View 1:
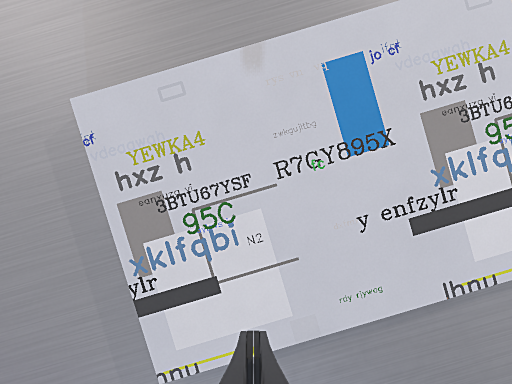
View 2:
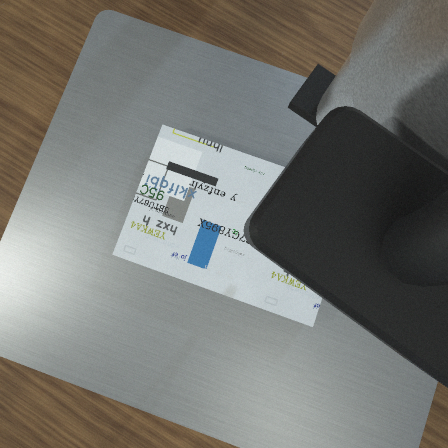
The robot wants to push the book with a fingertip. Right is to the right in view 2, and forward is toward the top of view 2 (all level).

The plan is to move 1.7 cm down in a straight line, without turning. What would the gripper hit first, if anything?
Nothing
